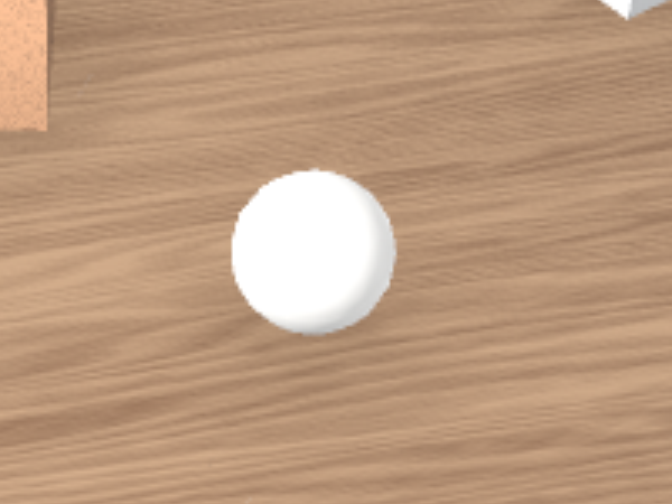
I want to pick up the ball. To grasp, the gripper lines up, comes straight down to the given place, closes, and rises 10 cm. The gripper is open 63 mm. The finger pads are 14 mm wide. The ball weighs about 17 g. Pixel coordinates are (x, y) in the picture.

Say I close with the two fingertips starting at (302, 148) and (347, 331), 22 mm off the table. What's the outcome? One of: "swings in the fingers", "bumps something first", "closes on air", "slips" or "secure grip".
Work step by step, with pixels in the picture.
Way in: clear.
The fingers overlap it by 15 mm from their tips.
Width at the pads: 35 mm
Once gripped, the pads press on it about 10° from head-on.
Weight: about 17 g
Center of mass: (313, 252), 3 mm horizontally from the middle of where it's gripped
The pads can hold that.
Answer: secure grip
